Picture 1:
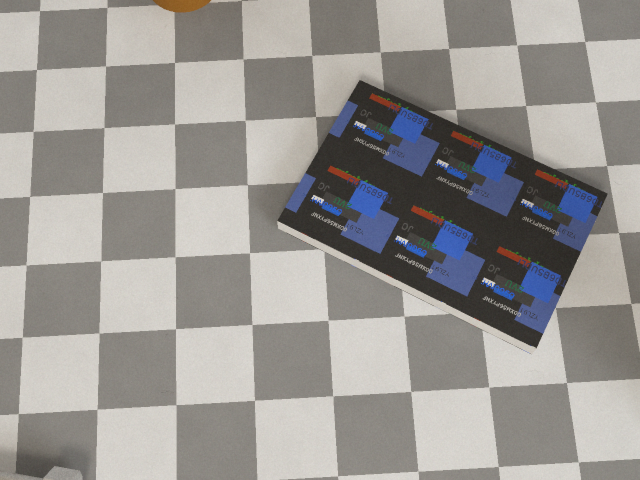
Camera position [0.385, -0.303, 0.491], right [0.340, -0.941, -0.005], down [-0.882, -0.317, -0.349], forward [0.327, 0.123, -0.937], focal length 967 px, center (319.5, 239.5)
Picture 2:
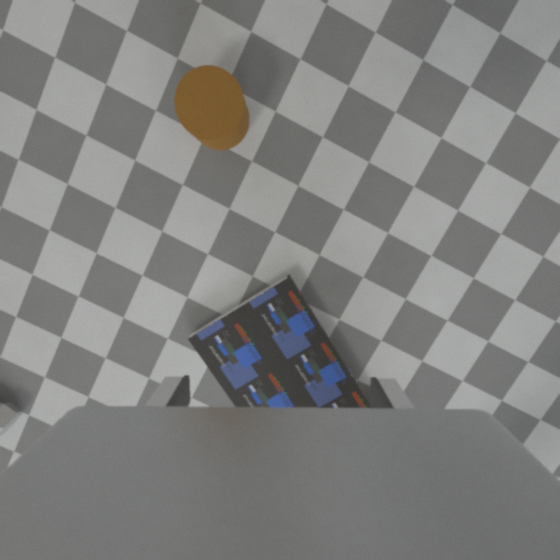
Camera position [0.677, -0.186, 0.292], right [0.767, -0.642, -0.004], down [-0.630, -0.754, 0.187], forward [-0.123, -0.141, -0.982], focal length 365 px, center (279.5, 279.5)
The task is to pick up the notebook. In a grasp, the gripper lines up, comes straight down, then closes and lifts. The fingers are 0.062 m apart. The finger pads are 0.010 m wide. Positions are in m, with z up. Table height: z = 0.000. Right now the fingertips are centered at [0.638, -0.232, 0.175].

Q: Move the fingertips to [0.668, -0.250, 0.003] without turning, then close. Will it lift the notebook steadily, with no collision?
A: No

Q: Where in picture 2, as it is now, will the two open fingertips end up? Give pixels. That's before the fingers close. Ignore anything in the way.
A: [284, 279] and [361, 279]
